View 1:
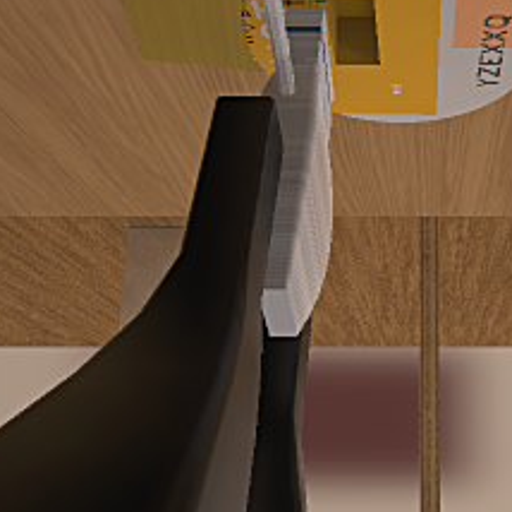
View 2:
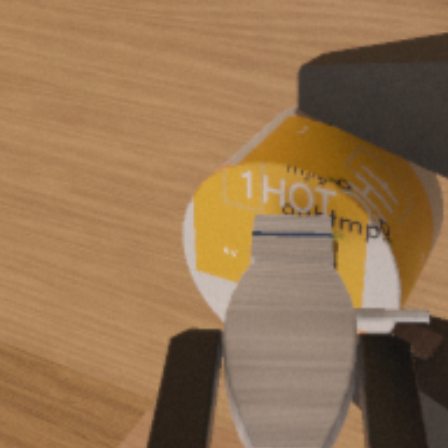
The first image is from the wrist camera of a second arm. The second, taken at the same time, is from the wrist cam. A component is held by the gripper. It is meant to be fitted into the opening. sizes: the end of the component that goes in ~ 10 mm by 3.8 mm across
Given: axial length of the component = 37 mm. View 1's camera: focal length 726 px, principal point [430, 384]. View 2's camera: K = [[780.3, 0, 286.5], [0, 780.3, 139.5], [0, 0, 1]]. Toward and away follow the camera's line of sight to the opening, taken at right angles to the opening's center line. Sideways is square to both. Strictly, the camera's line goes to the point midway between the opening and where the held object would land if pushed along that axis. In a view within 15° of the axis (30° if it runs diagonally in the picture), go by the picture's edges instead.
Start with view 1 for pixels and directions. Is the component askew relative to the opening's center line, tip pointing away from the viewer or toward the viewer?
Away

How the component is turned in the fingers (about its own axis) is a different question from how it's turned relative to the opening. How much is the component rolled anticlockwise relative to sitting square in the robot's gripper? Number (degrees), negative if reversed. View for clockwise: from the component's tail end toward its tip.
0

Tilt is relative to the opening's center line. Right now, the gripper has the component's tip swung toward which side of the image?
Right

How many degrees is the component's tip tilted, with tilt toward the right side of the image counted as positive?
2°

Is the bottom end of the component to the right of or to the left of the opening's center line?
Left

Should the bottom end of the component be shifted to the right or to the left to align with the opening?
Right

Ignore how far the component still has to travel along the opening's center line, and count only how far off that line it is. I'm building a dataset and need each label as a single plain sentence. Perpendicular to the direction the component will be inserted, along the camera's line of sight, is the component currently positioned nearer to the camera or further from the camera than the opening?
It is positioned further from the camera.

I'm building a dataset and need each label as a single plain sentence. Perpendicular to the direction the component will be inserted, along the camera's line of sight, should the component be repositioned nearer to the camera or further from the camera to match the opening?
It should be repositioned nearer to the camera.

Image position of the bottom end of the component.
[311, 50]

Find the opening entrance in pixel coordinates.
[353, 33]

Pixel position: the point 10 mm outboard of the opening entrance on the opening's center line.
[351, 117]

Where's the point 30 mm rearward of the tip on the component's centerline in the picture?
[286, 252]

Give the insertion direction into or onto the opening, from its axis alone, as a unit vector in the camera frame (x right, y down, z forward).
[0.00, -0.99, 0.17]

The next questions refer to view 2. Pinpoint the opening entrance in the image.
[298, 246]

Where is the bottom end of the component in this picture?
[292, 226]

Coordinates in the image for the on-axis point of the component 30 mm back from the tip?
[288, 400]

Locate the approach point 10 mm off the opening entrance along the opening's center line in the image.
[266, 288]

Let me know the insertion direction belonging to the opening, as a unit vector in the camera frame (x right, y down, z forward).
[0.42, -0.41, 0.81]

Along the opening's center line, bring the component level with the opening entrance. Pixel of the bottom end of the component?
[298, 218]

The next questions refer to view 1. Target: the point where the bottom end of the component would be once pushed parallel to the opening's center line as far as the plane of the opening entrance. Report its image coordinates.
[312, 33]
